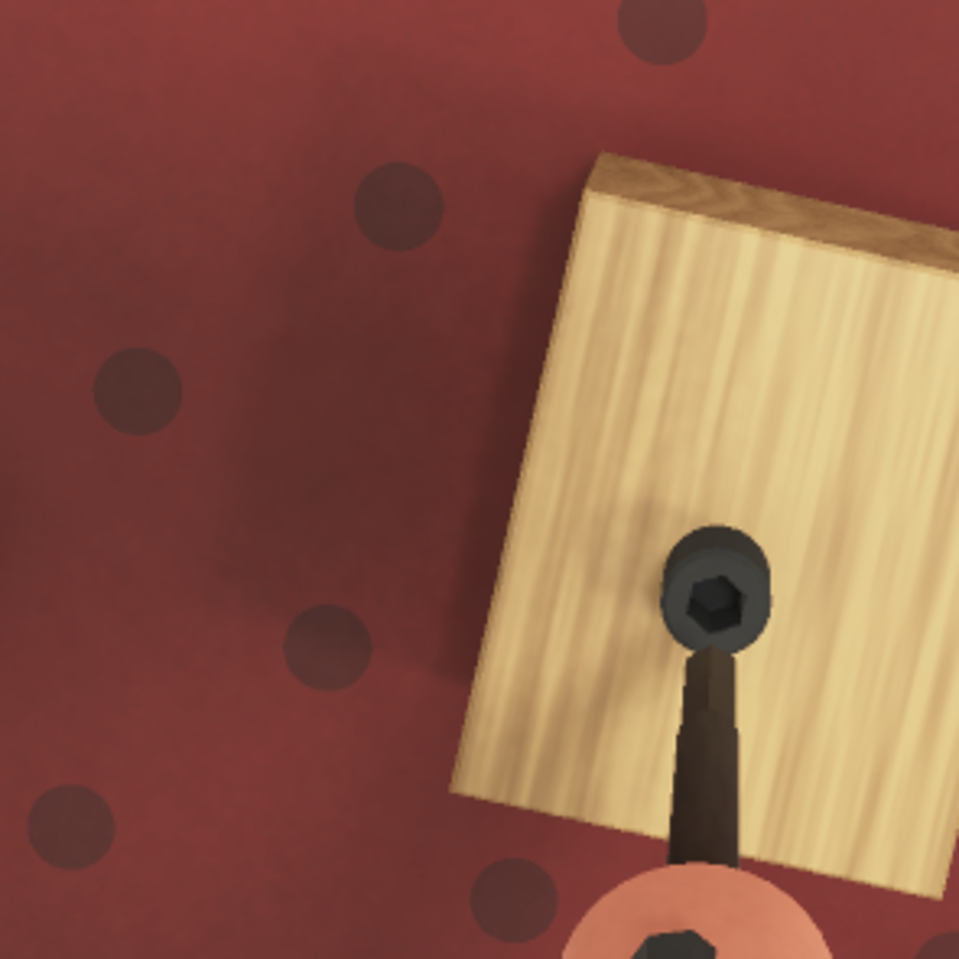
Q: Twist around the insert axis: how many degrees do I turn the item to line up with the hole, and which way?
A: 12.7°, clockwise

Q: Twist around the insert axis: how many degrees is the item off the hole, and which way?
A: 12.7°, counterclockwise
